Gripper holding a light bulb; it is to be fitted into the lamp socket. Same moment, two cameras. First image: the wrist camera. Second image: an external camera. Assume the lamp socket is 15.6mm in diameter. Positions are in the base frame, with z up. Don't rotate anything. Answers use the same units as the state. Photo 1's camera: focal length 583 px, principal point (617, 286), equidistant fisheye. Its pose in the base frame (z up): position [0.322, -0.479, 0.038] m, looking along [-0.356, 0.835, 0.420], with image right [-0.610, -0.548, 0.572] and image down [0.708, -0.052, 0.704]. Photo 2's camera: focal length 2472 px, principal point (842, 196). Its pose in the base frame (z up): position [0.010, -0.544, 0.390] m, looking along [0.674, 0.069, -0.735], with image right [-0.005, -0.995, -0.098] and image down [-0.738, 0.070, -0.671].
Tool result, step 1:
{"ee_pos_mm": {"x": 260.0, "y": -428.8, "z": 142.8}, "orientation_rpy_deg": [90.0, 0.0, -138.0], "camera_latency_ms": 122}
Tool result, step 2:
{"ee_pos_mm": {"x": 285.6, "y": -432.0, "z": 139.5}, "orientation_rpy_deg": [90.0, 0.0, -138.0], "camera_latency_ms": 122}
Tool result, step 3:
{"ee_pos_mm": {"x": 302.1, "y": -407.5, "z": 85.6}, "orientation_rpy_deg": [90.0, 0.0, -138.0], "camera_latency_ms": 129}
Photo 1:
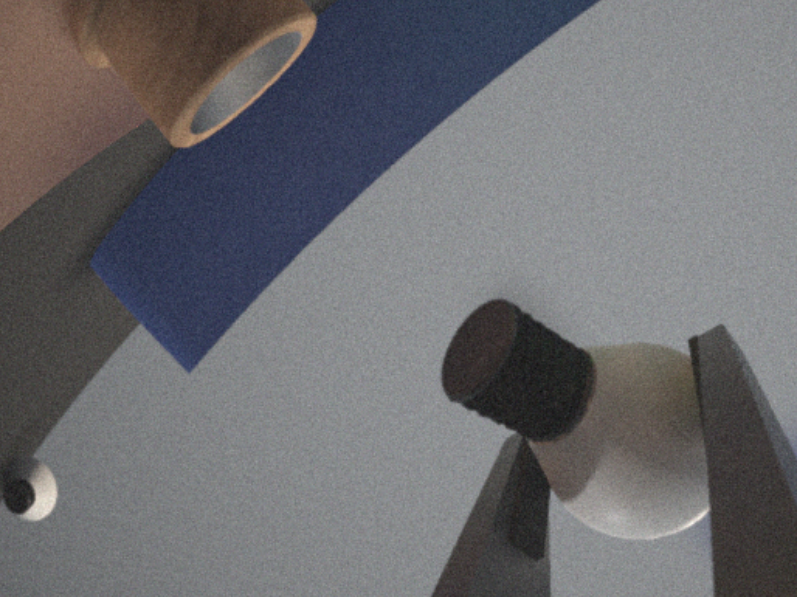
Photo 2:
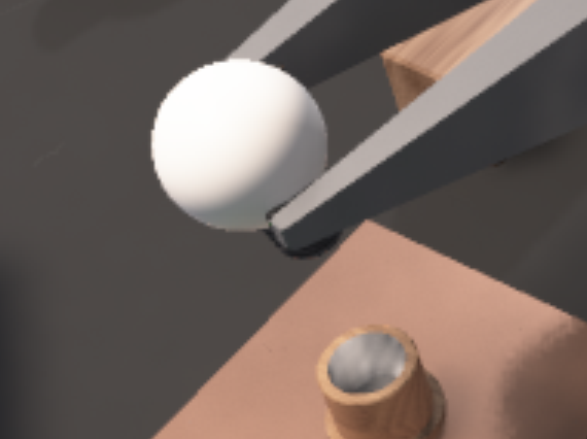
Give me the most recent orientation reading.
[90.0, 0.0, -138.0]

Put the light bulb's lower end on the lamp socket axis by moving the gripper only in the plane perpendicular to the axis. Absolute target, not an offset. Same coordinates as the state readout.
{"x": 301.5, "y": -408.4, "z": 85.6}
